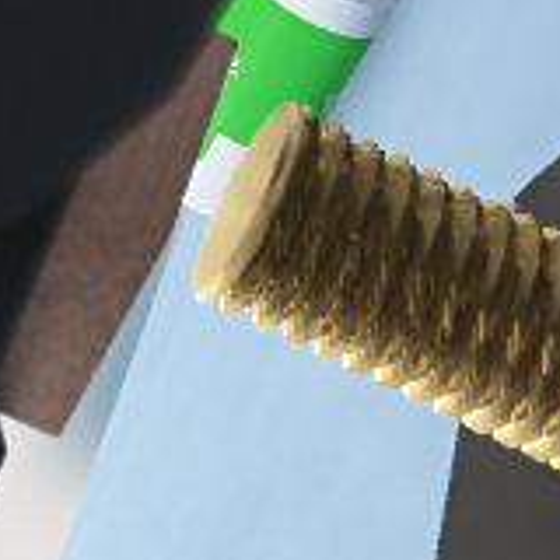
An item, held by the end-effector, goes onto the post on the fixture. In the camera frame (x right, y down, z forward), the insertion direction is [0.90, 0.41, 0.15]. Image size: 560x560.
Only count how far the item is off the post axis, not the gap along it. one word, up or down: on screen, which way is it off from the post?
down
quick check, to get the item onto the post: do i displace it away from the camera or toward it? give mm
away from the camera, 9.2 mm
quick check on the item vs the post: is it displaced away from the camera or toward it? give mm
toward the camera, 9.2 mm
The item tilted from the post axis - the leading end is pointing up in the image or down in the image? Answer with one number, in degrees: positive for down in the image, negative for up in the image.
0
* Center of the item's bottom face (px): (132, 241)
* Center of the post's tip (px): (239, 198)
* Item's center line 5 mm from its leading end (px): (76, 214)
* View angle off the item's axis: 83°
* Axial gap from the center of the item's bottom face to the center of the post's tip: 8.0 mm
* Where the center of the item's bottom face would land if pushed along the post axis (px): (221, 282)
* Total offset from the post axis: 11.5 mm
